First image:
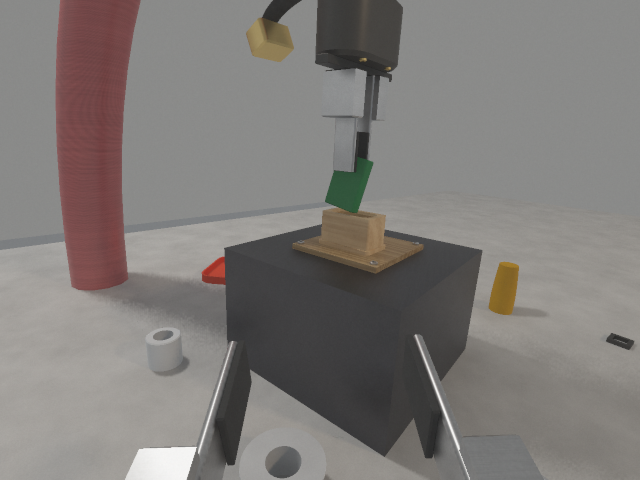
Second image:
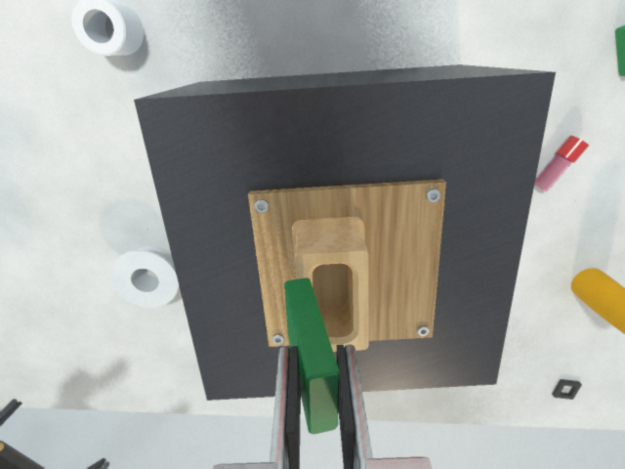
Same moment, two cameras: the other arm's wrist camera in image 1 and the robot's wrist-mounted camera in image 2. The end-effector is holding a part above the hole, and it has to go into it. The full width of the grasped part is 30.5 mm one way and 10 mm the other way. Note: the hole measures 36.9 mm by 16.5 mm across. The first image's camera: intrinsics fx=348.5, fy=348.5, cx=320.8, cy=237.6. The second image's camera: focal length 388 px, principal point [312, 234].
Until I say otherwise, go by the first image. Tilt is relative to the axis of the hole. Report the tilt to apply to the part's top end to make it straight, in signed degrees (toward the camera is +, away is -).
+4°
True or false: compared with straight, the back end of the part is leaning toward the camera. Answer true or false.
false
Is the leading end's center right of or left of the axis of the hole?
Left
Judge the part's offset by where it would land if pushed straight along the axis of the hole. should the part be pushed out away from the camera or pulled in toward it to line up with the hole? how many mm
pushed out away from the camera, 9.4 mm
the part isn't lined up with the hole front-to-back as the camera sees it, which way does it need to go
back, away from the camera
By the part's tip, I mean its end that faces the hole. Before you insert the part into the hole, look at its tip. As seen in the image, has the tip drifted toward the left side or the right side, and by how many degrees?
The left side, 14 degrees
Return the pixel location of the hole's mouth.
[353, 212]
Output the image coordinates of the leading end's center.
[340, 207]
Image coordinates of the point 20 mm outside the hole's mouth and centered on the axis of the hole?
[355, 189]
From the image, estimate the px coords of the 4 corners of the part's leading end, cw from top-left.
[324, 202], [330, 202], [356, 213], [351, 212]
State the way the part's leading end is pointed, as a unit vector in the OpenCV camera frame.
[-0.29, 0.93, 0.22]
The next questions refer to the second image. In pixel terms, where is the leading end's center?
[298, 307]
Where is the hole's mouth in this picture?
[333, 305]
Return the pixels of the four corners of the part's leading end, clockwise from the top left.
[285, 280], [307, 277], [309, 330], [289, 333]
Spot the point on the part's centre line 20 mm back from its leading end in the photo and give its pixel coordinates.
[308, 346]
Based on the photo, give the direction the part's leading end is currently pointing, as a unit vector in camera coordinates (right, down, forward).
[-0.21, -0.55, 0.81]
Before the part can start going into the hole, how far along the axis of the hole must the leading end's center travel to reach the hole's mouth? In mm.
5.8 mm
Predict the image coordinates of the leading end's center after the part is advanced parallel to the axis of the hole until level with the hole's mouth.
[298, 298]
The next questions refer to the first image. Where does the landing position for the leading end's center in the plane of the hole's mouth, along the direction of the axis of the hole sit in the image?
[340, 214]
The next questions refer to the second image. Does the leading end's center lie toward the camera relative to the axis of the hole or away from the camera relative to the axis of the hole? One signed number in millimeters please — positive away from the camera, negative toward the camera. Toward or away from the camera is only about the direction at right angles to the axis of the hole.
-3.9
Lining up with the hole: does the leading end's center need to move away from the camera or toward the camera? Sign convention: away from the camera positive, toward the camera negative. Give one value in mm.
3.9
